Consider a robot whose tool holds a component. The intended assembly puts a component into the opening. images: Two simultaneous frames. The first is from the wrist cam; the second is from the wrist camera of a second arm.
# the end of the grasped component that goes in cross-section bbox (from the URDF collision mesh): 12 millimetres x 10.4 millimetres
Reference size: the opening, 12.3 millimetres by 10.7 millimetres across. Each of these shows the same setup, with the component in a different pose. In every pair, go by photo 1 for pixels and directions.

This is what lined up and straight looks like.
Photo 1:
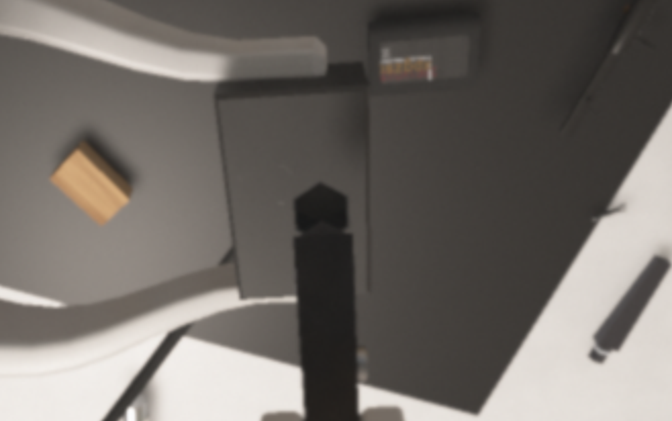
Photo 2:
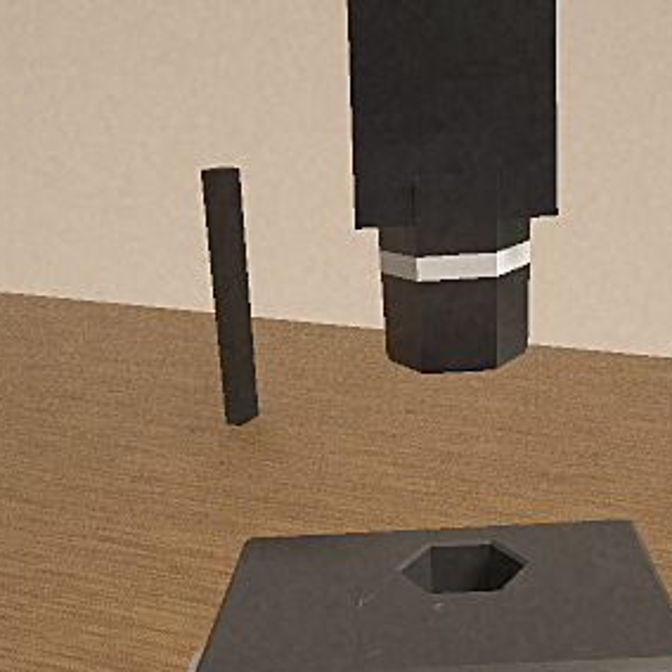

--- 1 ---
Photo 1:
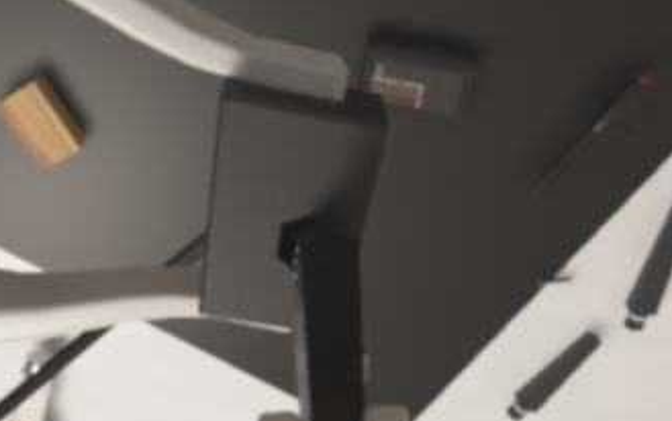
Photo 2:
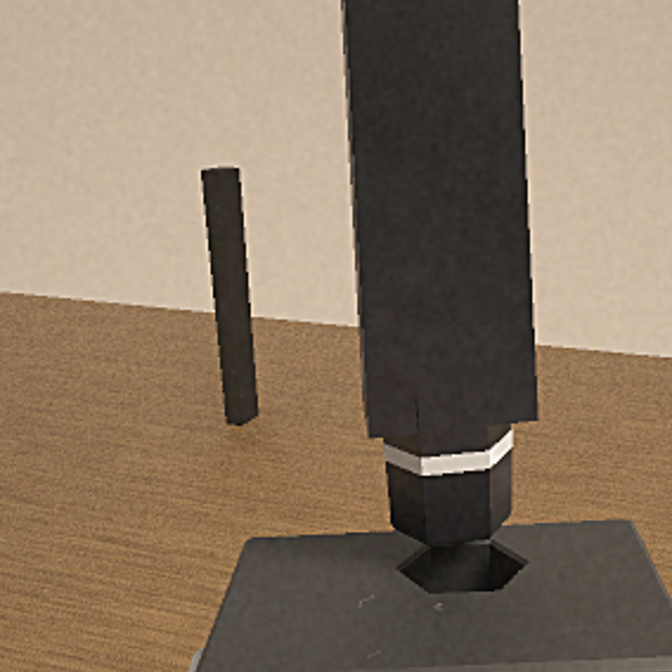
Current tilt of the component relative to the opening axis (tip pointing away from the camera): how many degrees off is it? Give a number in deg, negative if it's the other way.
1

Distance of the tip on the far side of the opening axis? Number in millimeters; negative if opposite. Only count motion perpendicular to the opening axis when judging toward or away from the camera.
0

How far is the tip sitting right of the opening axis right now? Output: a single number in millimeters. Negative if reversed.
3

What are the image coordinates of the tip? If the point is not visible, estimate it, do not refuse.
[323, 251]

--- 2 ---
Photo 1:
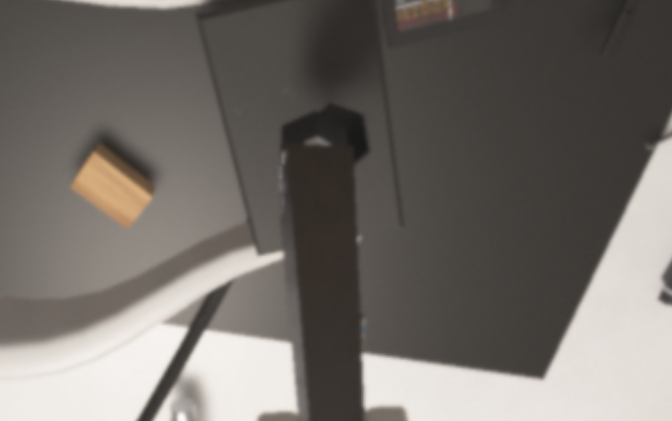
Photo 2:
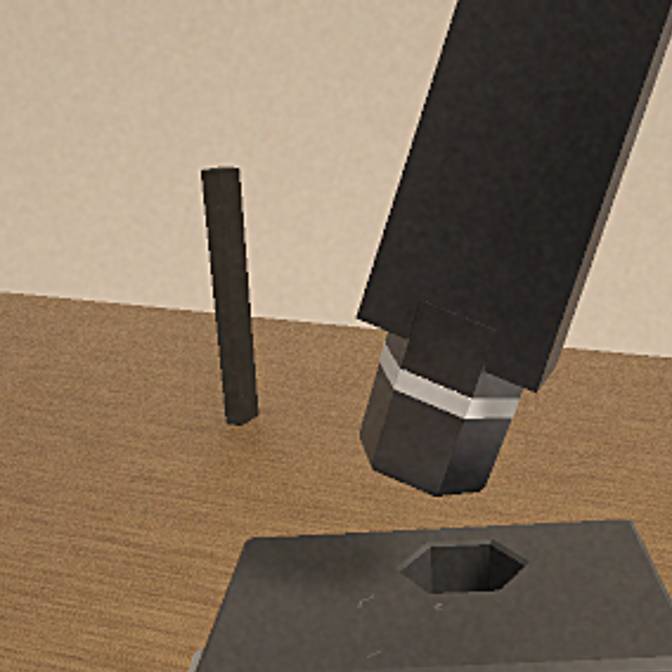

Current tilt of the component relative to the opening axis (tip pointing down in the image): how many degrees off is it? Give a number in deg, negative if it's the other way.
-21

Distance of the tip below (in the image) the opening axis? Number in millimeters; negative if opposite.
-3

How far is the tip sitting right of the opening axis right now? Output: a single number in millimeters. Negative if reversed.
-4

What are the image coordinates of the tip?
[312, 142]
